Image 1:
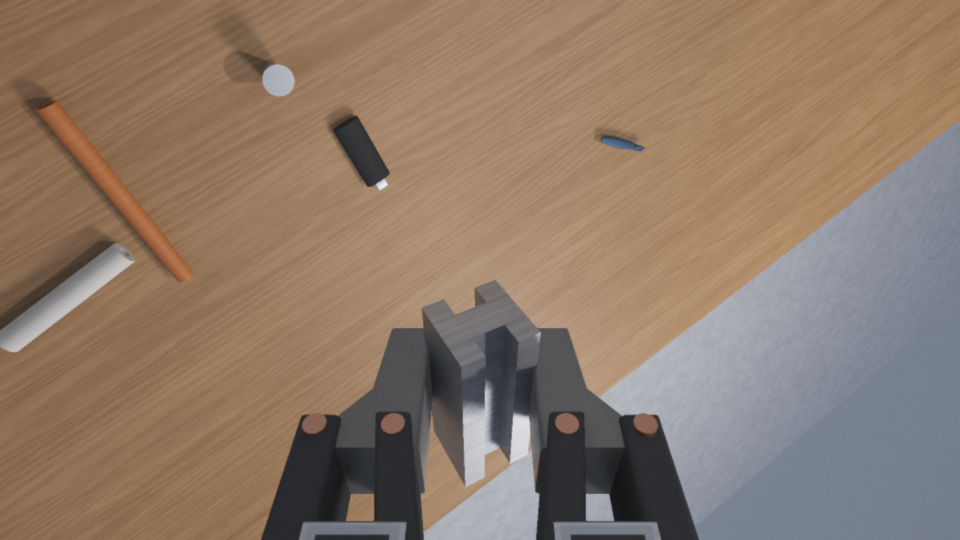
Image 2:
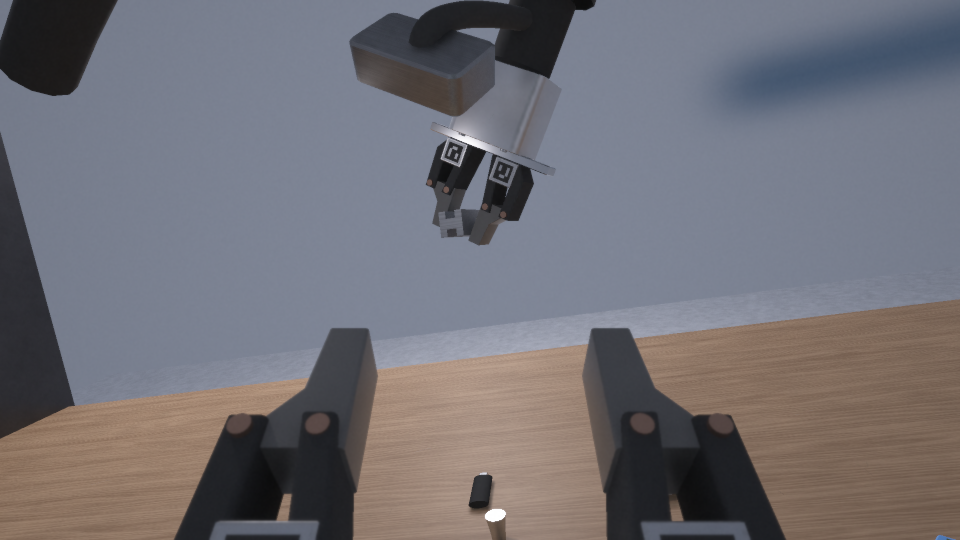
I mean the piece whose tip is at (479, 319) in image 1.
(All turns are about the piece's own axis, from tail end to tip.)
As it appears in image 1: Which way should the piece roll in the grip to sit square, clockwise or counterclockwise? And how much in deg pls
clockwise, 29 degrees
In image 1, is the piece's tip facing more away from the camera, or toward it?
toward
